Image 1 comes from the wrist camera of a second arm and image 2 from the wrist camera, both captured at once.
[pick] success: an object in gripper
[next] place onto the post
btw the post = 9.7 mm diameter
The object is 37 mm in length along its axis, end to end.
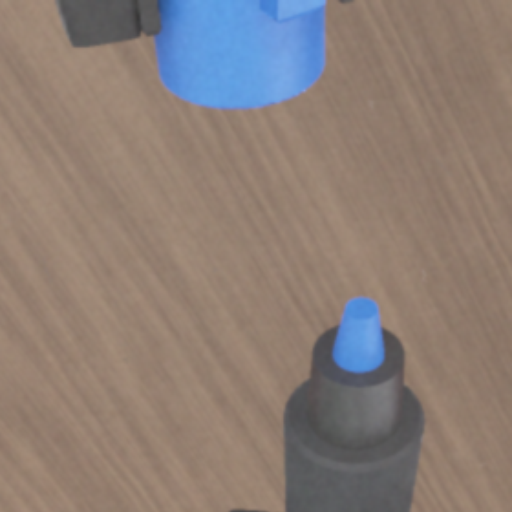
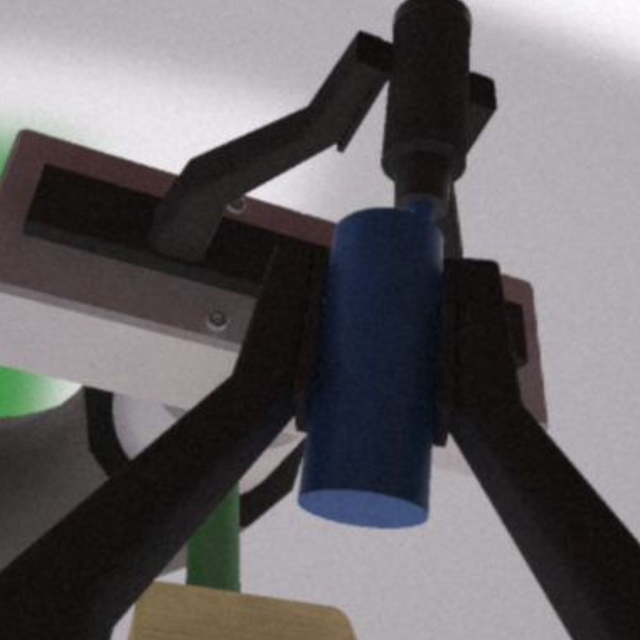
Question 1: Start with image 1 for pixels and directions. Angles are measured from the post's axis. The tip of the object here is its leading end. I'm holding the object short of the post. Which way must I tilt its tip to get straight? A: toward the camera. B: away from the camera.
B
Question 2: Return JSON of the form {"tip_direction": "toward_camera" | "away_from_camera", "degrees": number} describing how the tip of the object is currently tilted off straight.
{"tip_direction": "toward_camera", "degrees": 2}
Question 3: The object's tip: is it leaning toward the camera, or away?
toward
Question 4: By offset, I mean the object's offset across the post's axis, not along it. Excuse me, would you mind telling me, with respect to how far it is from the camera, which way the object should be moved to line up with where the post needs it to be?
Nearer the camera
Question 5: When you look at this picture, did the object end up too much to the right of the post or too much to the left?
left
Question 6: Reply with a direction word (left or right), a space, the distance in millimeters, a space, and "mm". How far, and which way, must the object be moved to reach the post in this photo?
right 10.7 mm
